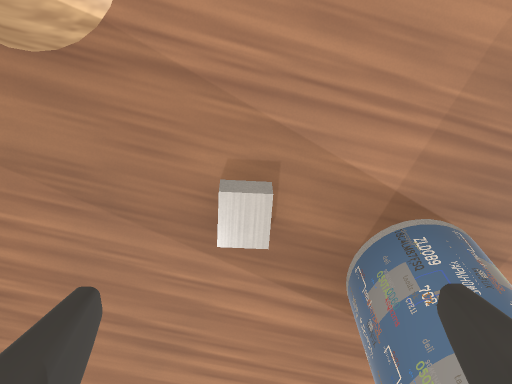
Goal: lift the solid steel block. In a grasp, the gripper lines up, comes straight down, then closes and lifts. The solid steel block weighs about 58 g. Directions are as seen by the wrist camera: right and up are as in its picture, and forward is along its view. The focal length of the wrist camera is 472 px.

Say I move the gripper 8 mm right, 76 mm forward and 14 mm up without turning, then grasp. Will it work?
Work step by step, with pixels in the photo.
Open fingertips: [185, 219] and [383, 218]
Their height above the table: 26 mm
Way in: clear.
Between the pads: nothing. They close 13 mm short of it.
Answer: No.

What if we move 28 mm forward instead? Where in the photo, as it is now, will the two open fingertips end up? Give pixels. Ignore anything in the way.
[133, 278] and [401, 276]
